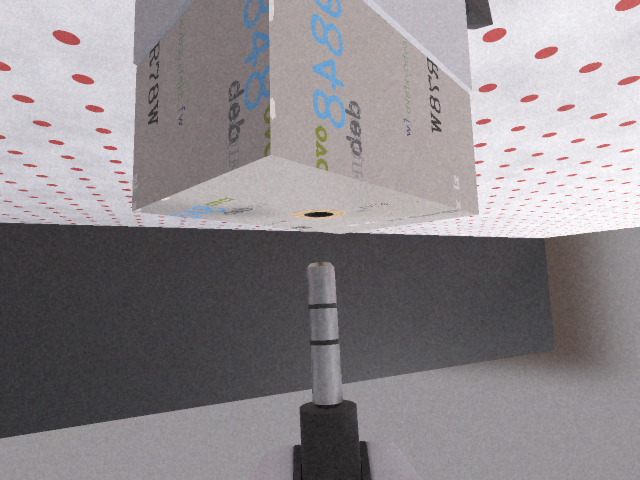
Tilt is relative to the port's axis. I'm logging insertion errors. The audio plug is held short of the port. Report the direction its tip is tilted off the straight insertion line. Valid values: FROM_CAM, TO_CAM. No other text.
FROM_CAM

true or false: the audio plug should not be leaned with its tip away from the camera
true

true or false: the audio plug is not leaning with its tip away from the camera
false

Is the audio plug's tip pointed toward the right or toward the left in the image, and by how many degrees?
Toward the left, 1.6°

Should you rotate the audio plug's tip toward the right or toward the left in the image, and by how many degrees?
Toward the right, 1.6°
